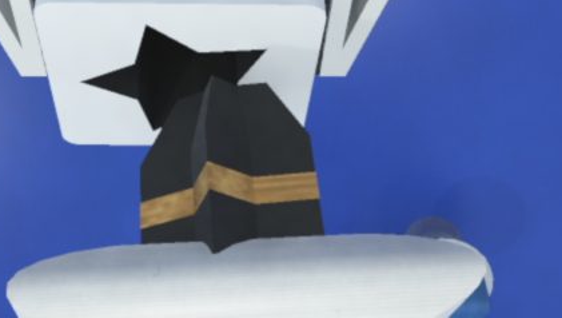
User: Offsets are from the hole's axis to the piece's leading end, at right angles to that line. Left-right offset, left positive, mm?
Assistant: -7 mm

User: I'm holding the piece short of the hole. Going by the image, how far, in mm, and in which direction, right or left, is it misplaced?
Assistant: 7 mm, right

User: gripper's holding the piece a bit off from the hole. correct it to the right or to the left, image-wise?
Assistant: to the left

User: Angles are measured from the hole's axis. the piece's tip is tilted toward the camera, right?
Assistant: yes

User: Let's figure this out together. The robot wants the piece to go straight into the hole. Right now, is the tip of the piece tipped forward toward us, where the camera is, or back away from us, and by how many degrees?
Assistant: Forward toward us, 3 degrees.

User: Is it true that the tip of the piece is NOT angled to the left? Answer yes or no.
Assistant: no

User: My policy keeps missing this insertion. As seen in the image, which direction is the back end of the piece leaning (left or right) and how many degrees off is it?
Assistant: Right, 3 degrees

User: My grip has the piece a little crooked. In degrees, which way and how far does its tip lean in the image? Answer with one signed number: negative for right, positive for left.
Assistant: 3°
